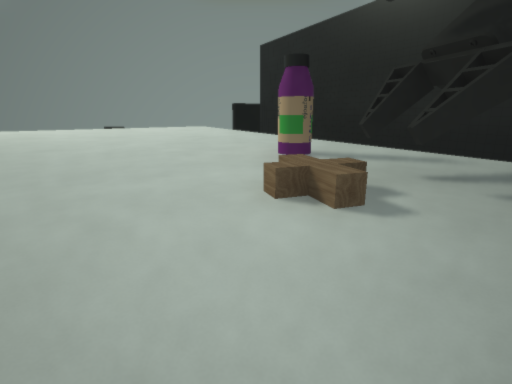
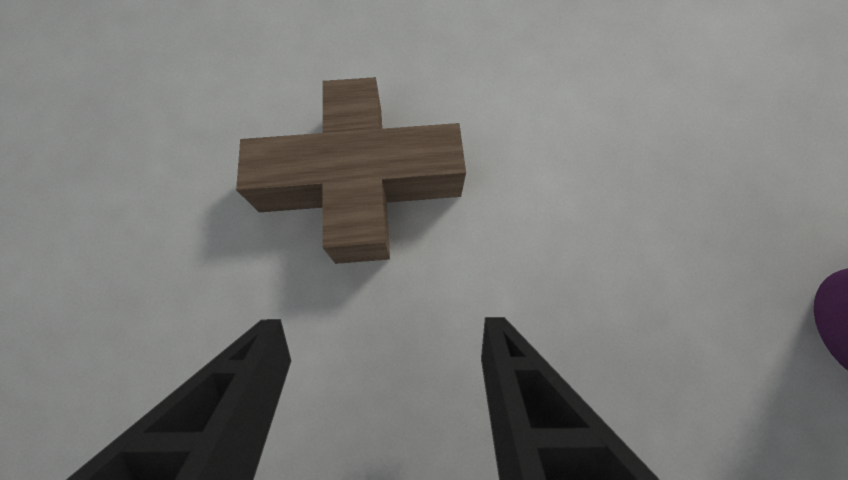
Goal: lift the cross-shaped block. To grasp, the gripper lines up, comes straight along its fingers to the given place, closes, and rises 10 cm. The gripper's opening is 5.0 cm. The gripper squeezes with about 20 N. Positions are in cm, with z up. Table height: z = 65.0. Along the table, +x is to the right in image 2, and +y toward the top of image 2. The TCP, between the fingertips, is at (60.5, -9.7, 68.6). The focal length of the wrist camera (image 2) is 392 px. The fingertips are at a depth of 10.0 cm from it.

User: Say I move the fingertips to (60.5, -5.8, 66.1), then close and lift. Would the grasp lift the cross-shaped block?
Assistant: Yes

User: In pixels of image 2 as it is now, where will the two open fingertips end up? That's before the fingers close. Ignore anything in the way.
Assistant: (321, 231) and (465, 229)

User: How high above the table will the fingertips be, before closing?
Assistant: 1.1 cm
